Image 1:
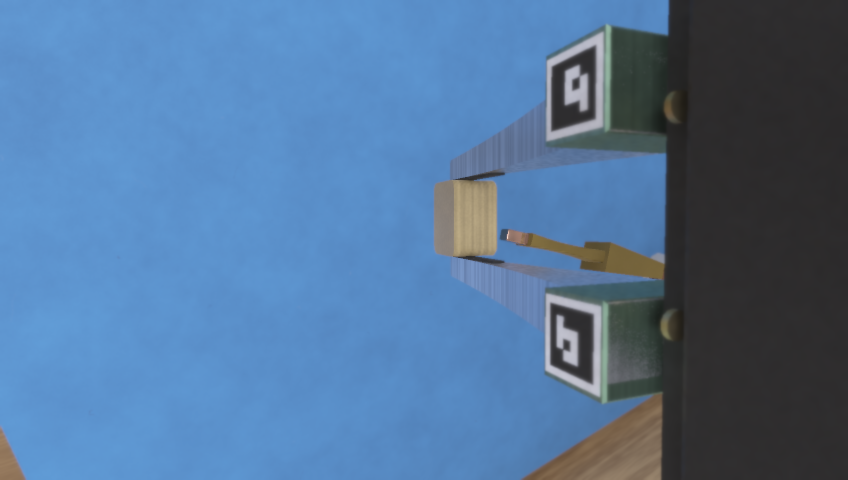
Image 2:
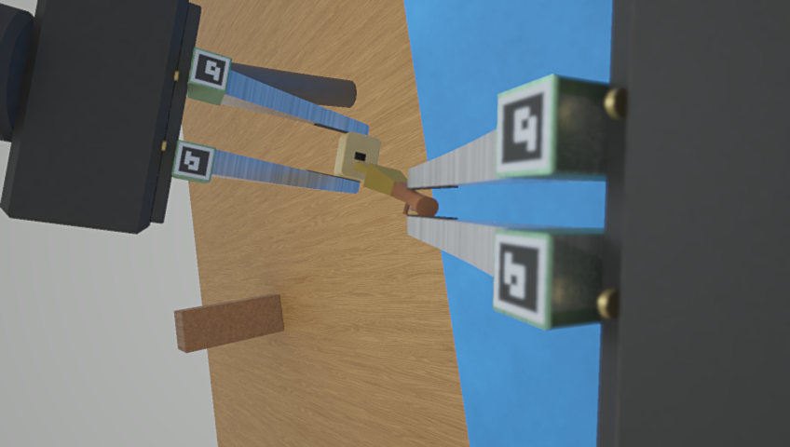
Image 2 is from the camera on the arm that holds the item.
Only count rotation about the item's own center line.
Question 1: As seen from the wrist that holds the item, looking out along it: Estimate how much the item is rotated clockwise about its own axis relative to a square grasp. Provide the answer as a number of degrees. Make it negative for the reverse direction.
11
